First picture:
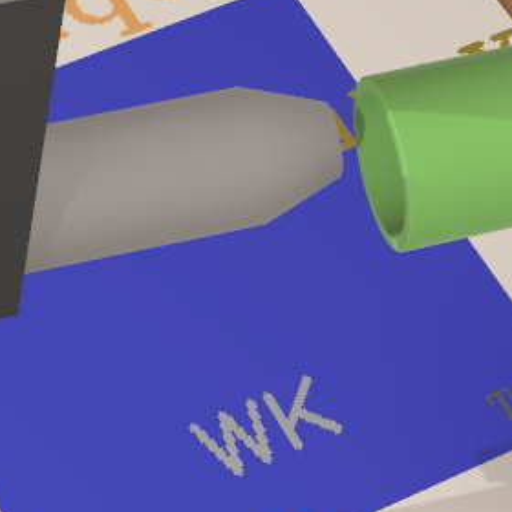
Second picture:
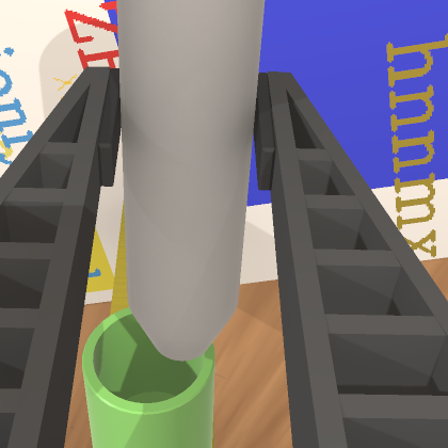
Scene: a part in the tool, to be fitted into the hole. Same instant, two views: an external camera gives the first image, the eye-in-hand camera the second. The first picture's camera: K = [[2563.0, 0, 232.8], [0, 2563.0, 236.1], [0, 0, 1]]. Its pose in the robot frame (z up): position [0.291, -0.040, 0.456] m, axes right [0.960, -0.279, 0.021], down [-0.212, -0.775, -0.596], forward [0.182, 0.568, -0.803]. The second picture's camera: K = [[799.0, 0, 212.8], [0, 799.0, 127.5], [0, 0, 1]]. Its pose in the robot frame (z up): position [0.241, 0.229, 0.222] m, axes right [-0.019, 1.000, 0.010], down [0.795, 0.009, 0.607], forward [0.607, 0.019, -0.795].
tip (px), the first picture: (331, 139)
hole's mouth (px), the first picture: (380, 165)
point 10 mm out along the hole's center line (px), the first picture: (325, 176)
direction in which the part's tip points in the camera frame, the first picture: [0.97, -0.20, 0.16]
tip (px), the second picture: (182, 336)
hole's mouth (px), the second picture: (148, 354)
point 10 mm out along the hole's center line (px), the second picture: (147, 327)
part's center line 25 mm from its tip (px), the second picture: (184, 261)
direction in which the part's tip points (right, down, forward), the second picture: [-0.04, 0.80, 0.60]
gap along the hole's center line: 6.4 mm
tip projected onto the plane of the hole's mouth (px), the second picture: (182, 353)
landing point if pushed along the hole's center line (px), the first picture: (366, 132)
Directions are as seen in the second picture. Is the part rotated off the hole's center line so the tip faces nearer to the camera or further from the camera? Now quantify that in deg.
0 degrees
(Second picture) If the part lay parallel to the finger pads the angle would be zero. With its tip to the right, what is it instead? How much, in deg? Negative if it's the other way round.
0
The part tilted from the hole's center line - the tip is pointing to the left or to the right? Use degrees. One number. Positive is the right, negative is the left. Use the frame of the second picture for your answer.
-1
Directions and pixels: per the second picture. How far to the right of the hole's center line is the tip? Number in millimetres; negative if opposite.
+7.9
